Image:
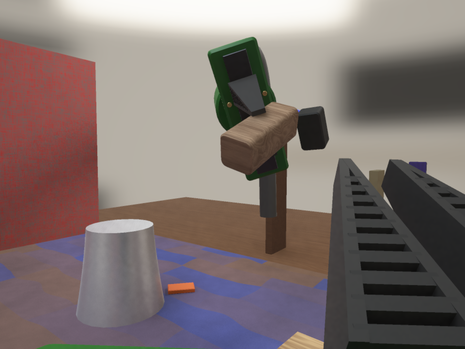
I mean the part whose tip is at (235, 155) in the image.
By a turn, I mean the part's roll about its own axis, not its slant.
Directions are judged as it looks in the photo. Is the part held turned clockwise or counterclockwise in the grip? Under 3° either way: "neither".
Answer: Clockwise
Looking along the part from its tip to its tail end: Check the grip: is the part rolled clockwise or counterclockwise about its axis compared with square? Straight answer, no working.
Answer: Clockwise
